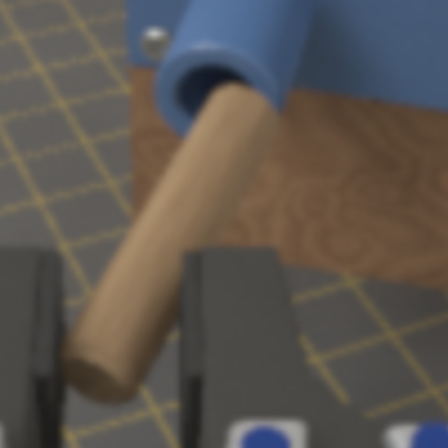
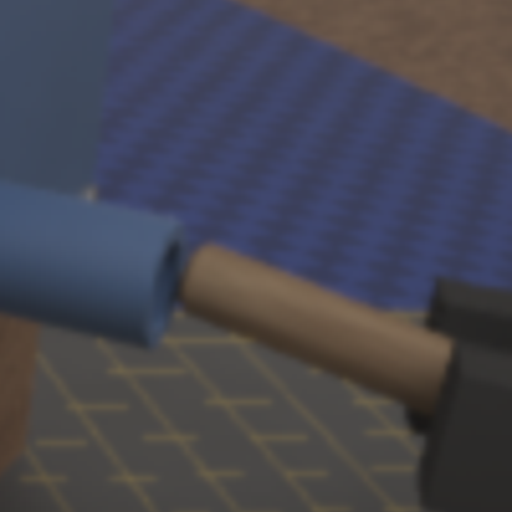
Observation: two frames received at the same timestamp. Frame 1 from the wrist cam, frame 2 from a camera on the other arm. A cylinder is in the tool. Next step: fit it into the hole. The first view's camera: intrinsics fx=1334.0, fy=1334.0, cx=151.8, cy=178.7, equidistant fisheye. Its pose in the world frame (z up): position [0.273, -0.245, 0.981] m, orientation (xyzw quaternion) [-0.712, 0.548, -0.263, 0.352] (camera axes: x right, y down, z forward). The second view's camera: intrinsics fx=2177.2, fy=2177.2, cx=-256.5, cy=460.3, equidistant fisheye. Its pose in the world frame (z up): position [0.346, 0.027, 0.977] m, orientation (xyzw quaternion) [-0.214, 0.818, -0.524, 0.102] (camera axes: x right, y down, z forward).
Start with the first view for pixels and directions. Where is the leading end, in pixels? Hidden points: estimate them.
(247, 110)
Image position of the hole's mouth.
(216, 101)
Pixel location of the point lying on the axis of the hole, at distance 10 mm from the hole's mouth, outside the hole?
(197, 147)
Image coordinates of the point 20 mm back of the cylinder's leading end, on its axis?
(185, 219)
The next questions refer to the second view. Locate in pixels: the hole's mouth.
(167, 286)
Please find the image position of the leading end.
(191, 275)
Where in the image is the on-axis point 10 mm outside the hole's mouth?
(245, 304)
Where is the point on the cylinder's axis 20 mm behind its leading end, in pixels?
(336, 335)
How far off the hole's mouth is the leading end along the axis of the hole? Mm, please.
2 mm
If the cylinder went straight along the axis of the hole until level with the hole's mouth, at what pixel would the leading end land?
(177, 272)
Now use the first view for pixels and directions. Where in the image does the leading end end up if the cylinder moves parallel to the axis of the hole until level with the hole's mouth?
(250, 102)
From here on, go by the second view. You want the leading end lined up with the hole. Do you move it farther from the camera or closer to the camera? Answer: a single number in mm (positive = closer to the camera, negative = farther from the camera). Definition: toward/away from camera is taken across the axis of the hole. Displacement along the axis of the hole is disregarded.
4
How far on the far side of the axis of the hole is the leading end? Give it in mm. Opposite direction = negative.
4
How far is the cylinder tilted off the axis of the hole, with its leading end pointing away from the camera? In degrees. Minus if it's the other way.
6
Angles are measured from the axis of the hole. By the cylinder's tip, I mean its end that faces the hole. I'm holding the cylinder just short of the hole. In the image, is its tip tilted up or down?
Up
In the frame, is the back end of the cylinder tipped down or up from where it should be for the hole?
down
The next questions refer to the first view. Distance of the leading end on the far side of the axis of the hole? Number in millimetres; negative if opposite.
-2
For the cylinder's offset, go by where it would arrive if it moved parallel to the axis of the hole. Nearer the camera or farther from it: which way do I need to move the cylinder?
Farther from it.
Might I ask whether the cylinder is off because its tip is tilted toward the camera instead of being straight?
Yes
